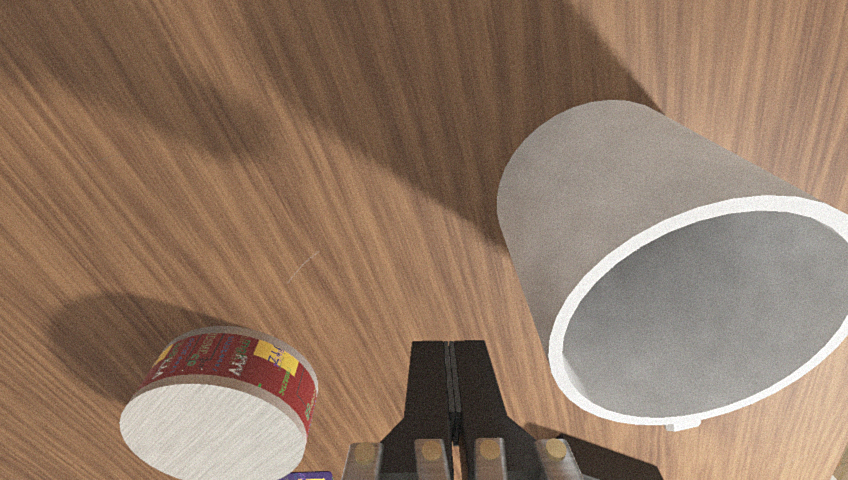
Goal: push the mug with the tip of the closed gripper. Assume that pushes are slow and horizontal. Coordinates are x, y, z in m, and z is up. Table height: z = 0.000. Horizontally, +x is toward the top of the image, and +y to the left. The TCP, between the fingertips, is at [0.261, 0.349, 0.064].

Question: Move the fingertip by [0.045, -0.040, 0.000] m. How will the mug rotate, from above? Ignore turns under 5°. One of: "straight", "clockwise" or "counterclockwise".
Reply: clockwise

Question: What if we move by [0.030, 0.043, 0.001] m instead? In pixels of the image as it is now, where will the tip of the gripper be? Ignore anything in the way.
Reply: [292, 287]

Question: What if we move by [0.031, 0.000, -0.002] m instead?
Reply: [450, 274]

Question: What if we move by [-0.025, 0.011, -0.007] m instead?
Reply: [412, 391]

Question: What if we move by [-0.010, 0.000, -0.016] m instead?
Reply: [443, 343]

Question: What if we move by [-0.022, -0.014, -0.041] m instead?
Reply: [472, 318]

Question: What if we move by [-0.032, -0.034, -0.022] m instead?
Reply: [526, 369]

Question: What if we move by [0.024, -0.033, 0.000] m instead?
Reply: [565, 298]

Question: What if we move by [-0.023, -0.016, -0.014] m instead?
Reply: [487, 370]
